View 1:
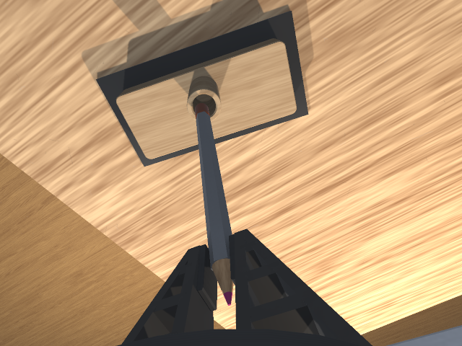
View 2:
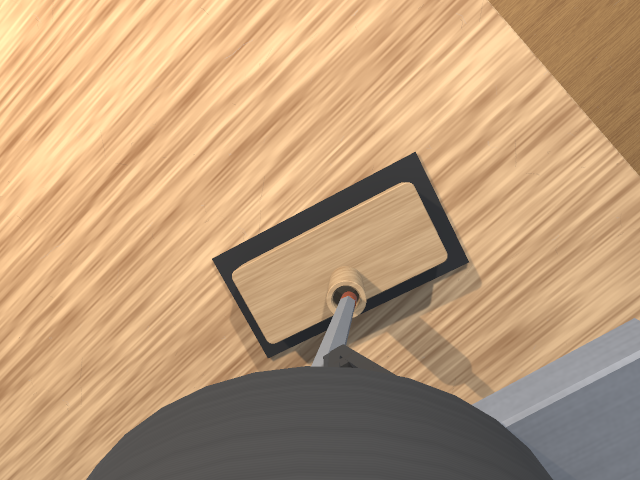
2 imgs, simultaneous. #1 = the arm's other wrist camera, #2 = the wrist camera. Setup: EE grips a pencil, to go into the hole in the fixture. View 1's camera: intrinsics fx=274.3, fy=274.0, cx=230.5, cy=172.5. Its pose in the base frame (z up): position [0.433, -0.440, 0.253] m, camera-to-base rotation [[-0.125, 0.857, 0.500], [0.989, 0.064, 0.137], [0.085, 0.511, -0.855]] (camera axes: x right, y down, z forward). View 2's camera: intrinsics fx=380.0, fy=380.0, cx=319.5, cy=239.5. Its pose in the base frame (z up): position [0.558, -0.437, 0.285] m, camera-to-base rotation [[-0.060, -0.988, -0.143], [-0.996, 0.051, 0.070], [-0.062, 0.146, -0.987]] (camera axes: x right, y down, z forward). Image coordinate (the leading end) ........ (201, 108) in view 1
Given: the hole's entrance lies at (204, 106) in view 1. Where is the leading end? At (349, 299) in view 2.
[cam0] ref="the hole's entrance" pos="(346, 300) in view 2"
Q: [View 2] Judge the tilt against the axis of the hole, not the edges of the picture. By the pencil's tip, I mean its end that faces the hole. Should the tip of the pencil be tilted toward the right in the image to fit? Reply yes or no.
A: no

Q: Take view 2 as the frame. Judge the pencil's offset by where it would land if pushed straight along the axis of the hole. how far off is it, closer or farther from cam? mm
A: closer, 1 mm

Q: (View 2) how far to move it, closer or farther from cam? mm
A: farther, 1 mm

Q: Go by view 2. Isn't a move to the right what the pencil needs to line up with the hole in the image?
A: No

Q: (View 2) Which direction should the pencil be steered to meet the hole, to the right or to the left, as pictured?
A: It should be steered to the left.

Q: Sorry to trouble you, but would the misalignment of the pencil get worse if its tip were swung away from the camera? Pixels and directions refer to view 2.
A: Yes
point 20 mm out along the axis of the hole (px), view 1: (204, 116)
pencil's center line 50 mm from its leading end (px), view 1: (207, 147)
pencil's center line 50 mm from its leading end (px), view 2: (342, 320)
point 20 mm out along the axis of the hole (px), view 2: (346, 311)
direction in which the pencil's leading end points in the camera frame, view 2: [0.14, -0.04, 0.99]
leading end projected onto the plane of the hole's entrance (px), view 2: (349, 298)
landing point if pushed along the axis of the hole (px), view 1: (201, 107)

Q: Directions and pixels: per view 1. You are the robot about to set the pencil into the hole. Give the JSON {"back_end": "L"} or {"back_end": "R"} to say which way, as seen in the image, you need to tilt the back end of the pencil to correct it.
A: {"back_end": "L"}

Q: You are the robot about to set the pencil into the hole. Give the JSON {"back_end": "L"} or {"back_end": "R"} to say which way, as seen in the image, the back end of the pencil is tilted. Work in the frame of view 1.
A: {"back_end": "R"}
